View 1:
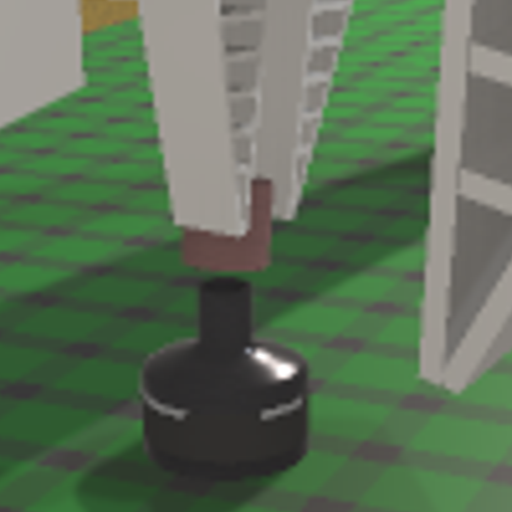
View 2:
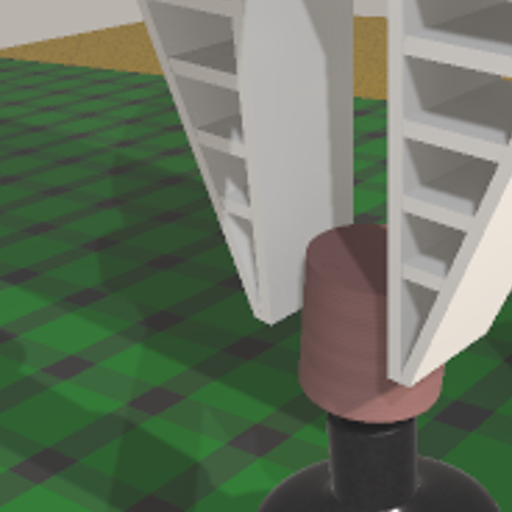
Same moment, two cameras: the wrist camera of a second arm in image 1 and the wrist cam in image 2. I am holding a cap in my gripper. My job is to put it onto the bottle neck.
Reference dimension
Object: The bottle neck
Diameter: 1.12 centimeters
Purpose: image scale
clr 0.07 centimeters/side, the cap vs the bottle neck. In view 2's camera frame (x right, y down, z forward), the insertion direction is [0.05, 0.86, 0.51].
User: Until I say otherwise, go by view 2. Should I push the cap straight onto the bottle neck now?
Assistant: Not yet. Tilt the cap's upper end 7° to the left and 6° further from the camera, pivoting on its leading end. Then push it straight on.
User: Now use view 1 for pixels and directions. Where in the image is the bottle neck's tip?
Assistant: [224, 285]
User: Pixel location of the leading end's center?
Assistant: [224, 264]
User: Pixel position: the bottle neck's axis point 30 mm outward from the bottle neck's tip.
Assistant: [222, 135]
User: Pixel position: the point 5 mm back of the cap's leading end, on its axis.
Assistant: [226, 239]
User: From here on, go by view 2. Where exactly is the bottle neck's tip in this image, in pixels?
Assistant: [371, 411]
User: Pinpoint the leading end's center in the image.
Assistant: [369, 381]
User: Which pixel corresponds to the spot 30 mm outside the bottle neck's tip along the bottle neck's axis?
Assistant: [361, 170]
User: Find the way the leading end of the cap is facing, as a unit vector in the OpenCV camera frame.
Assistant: [-0.08, 0.80, 0.59]
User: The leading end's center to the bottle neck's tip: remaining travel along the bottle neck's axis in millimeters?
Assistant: 4.2 mm
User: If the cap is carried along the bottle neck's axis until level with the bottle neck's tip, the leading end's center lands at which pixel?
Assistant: [371, 411]
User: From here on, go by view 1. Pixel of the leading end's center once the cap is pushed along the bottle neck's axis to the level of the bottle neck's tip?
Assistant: [224, 285]
